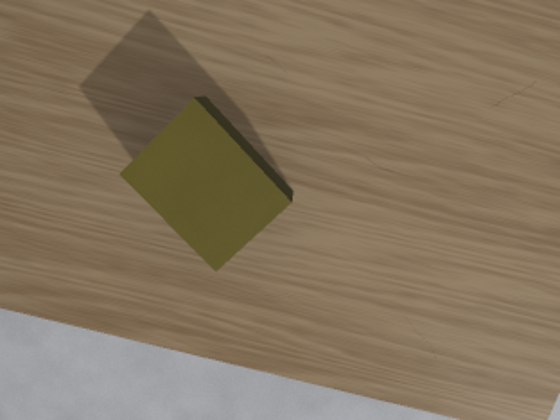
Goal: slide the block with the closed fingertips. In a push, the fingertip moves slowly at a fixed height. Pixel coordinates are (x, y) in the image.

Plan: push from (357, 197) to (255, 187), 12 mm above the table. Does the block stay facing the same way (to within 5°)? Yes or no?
Yes

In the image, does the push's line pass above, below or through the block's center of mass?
Through it

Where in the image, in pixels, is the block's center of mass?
(210, 183)

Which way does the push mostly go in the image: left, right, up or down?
left
